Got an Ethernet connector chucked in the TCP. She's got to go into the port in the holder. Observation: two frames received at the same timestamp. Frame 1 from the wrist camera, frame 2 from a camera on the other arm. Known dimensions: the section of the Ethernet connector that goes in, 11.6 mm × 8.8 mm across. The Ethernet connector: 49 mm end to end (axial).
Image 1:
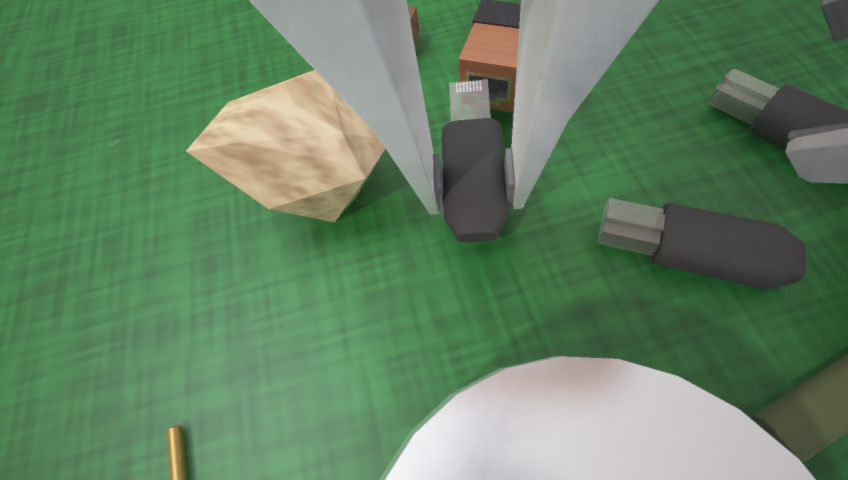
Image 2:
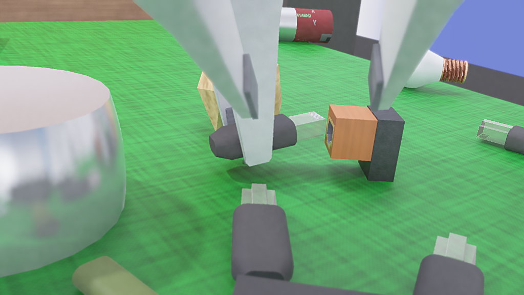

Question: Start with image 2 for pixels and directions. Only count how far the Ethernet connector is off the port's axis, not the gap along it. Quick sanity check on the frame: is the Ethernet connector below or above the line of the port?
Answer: Above
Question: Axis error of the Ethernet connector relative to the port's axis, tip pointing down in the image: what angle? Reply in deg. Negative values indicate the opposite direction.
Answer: -15
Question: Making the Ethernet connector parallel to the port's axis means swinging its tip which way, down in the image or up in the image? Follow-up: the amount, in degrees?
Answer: down, 15°
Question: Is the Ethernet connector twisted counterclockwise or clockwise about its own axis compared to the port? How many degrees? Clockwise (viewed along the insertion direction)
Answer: 0°
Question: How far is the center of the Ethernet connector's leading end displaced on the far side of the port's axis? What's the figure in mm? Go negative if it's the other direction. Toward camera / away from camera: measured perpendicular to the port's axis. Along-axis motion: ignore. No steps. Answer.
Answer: 4.3
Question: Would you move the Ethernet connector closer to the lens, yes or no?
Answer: Yes
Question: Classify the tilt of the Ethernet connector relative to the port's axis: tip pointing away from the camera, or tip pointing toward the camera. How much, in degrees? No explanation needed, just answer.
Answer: away, 15°
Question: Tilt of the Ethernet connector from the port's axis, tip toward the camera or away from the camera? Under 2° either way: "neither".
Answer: away
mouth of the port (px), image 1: [488, 87]
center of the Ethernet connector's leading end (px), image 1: [468, 87]
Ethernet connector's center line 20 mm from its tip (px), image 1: [471, 144]
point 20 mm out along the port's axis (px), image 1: [470, 134]
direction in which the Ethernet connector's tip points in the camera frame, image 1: [-0.02, -0.94, 0.34]
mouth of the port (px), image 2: [330, 130]
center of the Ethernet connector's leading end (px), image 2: [320, 122]
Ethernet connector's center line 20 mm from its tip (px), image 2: [278, 131]
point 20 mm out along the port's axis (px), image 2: [283, 127]
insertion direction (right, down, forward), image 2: [1.00, 0.06, 0.06]
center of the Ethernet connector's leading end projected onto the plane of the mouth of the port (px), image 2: [328, 122]
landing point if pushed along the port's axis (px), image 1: [471, 79]
